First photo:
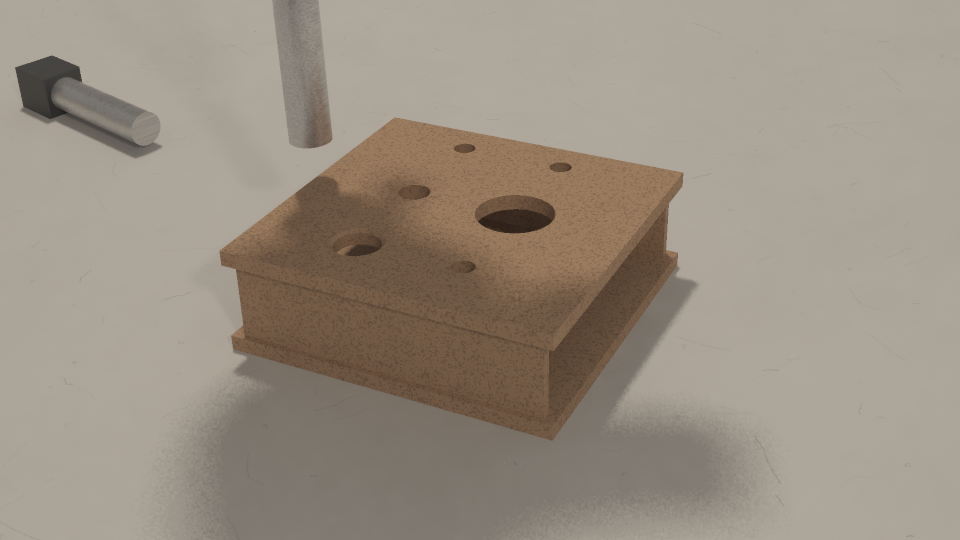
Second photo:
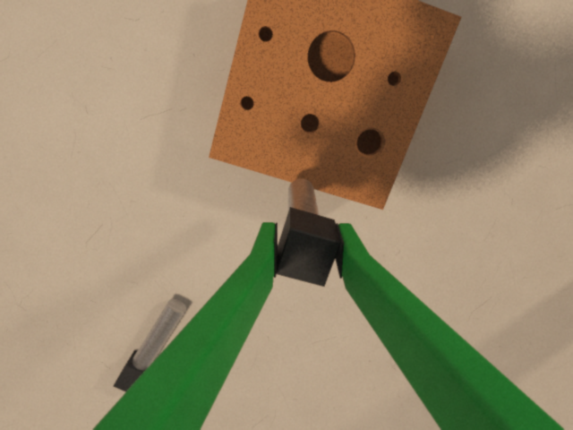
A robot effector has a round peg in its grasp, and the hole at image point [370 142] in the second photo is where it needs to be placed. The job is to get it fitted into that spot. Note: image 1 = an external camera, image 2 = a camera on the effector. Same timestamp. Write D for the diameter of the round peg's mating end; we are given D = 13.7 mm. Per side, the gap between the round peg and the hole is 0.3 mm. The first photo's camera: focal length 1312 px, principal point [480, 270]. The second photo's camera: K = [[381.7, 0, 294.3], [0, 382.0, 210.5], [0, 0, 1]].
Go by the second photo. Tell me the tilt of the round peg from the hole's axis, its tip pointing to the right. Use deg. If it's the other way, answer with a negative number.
1
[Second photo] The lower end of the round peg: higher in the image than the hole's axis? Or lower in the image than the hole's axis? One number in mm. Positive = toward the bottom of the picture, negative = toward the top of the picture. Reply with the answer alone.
23
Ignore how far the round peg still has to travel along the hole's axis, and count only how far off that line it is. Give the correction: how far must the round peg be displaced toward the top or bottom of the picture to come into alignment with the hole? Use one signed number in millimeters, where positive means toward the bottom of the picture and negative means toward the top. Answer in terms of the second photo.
-23 mm
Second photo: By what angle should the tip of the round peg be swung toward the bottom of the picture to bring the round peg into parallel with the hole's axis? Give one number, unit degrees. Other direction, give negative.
1
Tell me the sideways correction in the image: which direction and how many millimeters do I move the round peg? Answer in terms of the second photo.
Right, 38 mm
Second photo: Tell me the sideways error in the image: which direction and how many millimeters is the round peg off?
Left, 38 mm
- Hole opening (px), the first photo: [357, 241]
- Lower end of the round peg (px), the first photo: [310, 139]
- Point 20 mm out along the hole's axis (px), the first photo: [352, 180]
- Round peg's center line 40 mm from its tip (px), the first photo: [297, 16]
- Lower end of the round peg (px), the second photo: [301, 191]
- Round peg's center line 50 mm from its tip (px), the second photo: [304, 227]
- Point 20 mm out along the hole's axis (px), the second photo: [379, 148]
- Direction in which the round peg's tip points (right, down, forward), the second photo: [-0.01, -0.34, 0.94]
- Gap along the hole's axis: 14 mm
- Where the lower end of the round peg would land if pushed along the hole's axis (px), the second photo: [299, 184]
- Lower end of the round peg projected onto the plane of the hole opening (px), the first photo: [314, 179]
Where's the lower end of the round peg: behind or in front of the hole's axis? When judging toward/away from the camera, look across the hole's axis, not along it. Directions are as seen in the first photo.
Behind
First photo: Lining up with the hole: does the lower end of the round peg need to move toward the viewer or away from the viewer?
Toward
